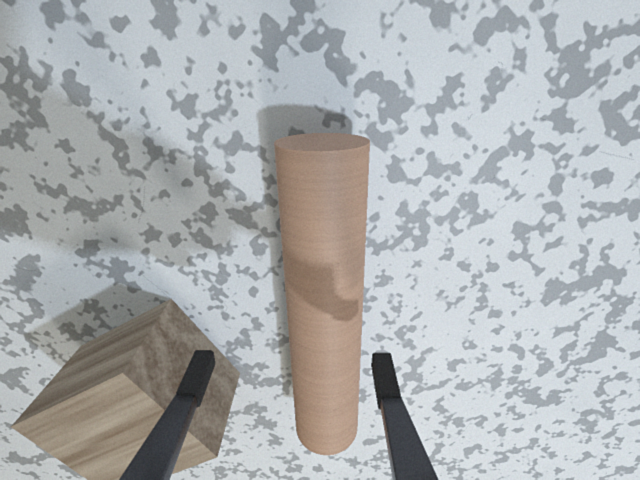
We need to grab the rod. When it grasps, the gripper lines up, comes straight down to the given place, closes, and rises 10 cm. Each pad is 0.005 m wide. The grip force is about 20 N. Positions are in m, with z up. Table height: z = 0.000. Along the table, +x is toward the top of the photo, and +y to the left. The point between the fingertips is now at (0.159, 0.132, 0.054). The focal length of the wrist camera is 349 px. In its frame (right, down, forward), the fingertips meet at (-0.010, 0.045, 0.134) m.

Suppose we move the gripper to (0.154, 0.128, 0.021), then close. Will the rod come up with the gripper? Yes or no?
Yes

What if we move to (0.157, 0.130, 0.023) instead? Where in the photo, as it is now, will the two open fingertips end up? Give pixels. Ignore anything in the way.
(239, 311) and (367, 312)
